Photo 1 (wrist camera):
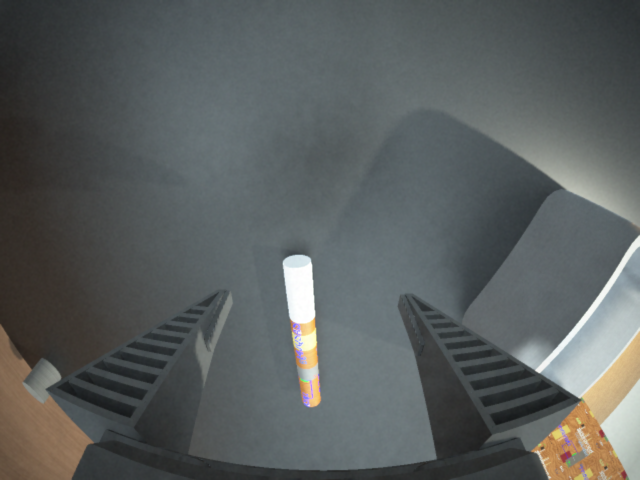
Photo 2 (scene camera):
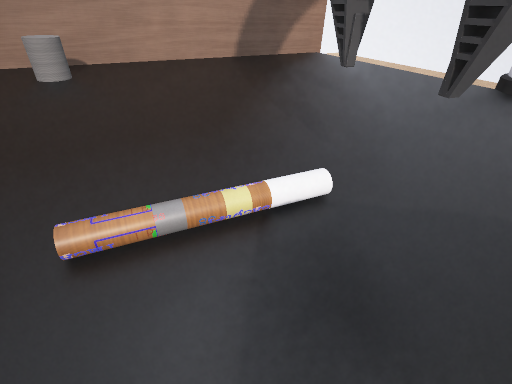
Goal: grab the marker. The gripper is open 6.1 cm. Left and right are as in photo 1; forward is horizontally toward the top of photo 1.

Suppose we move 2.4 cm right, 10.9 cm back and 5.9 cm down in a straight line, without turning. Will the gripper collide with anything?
Yes
